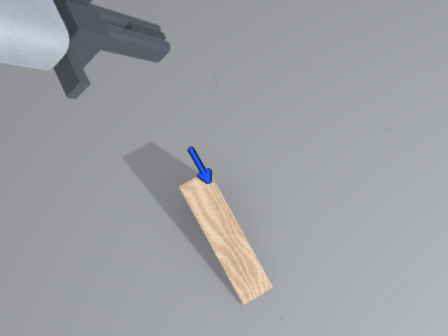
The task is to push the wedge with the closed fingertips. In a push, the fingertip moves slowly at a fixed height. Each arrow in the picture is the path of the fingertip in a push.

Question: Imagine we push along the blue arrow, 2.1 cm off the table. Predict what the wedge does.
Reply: It slides along with almost no turn.
